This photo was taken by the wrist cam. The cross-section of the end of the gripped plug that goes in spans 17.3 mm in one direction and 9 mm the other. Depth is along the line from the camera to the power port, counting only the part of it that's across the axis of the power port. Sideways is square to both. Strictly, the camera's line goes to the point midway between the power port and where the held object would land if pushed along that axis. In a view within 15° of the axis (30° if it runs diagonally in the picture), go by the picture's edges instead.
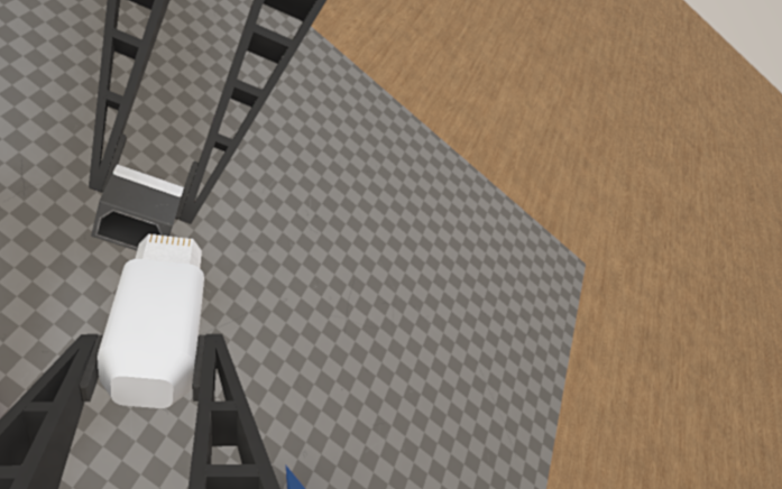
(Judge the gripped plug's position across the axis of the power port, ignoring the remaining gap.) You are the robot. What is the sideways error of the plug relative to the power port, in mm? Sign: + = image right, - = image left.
+11.9 mm
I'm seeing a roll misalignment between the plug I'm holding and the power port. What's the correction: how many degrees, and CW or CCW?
14° CW
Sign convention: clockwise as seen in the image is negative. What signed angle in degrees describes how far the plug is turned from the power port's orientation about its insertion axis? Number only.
14
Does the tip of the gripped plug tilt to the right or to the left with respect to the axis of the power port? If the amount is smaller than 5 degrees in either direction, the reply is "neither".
neither
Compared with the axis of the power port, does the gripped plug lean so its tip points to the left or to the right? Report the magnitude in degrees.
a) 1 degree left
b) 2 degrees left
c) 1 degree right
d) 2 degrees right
b
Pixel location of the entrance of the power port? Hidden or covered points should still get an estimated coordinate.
x=131, y=231
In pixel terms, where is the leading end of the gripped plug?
x=170, y=249
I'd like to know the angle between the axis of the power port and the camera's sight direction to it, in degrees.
35 degrees
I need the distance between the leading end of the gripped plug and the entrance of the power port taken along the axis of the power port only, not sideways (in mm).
3.5 mm
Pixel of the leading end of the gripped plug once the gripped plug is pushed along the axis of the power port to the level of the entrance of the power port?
x=172, y=242
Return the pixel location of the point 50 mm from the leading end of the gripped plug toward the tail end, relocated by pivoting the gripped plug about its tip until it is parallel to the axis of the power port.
x=135, y=381
